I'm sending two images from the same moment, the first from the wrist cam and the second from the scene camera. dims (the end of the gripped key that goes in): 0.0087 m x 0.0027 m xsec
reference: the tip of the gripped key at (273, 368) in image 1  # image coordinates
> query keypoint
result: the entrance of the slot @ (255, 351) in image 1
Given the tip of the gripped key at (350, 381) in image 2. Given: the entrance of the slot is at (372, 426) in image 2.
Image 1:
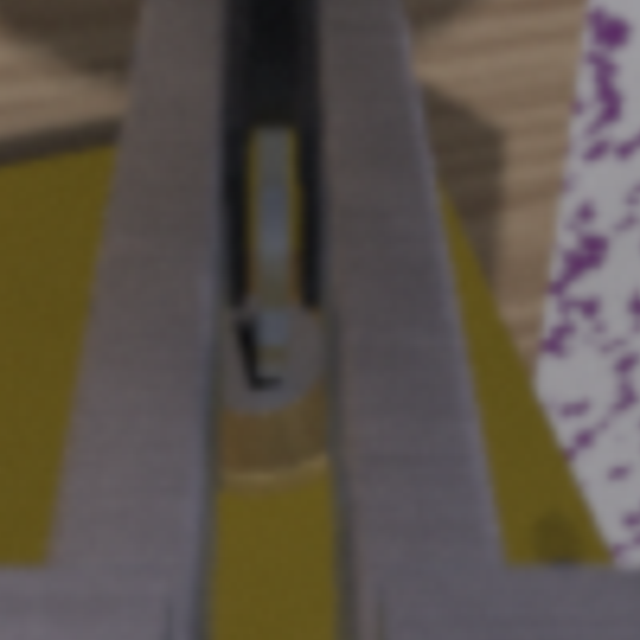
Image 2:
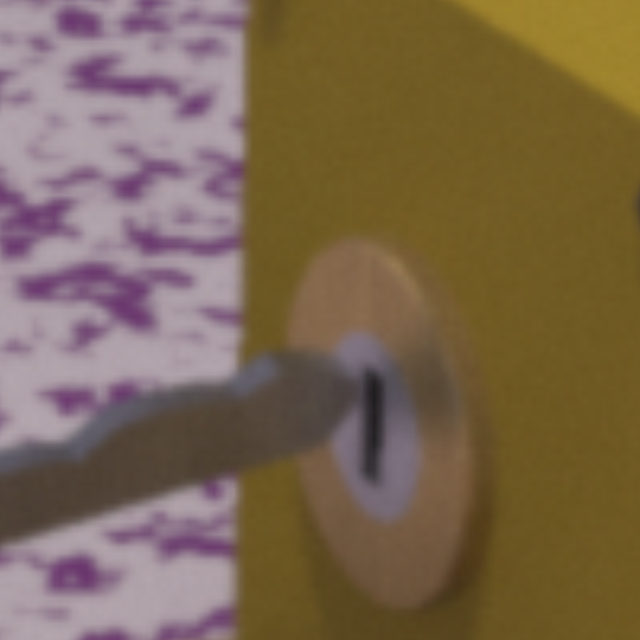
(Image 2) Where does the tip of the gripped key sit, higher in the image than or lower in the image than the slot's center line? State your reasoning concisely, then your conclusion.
Tip at (350, 381), slot at (372, 426)
Gap along the axis ≈ 1.4 mm
Pushed straight in, it lands at (366, 378)
Its miss has a component of 48.4 px up in the image
Scale that way ≈ 13.02 px/mm
Offset = 48.4 / 13.02 = 3.7 mm
So: Higher

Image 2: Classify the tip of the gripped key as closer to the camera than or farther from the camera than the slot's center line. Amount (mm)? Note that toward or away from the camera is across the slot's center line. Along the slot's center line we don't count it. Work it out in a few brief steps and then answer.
Image 2: tip at (350, 381), slot at (372, 426)
Image 1: tip at (273, 368), slot at (255, 351)
Let g be the gap along the axis, d the offset away from image 2's camera, and s the offset downward in image 2
s ≈ -3.7 mm
In image 2 it looks 1.0 mm out along the axis: 0.89 g + 0.45 d = 1.0
In image 1 it looks 1.7 mm across the axis (right is positive): 0.82 d - 0.57 s = 1.7
Solving: g = 1.4 mm, d = -0.5 mm
So: Closer, 0.5 mm

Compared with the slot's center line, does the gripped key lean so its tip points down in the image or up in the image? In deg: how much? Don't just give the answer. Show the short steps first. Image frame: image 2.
Tip at (350, 381)
20 mm back along its center line: (110, 456)
If it were straight, that would be at (116, 425)
The difference has a component of 29.5 px down in the image
At about 13.21 px/mm, that's 29.5 / 13.21 = 2.2 mm
Its tail end leans asin(2.2 / 20) = 6° that way, so its tip points up in the image
So: Up, 6°

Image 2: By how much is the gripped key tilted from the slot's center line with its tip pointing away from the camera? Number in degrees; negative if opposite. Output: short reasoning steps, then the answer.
If it were straight, the gripped key would be seen about 64° from end-on
It's seen about 72° from end-on
Its tail end leans 72 - 64 = 8° farther from the camera, so its tip points closer to the camera
So: -8

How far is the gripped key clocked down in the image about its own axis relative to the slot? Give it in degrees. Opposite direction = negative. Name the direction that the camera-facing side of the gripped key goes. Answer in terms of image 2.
+13

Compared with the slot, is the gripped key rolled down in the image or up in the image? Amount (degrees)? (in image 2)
Down, 13°
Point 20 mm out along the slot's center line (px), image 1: (245, 215)
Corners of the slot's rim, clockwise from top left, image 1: (230, 319), (261, 313), (282, 385), (249, 392)
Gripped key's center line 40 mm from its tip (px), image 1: (272, 23)
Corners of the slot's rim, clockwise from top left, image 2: (363, 362), (385, 377), (381, 491), (360, 475)
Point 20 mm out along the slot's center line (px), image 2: (140, 471)
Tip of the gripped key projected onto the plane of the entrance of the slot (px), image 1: (274, 377)

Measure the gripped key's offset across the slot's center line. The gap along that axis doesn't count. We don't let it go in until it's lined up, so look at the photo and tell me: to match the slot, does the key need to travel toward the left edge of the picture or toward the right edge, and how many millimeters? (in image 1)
Toward the left edge, 1.7 mm

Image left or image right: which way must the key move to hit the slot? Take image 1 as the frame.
Image left
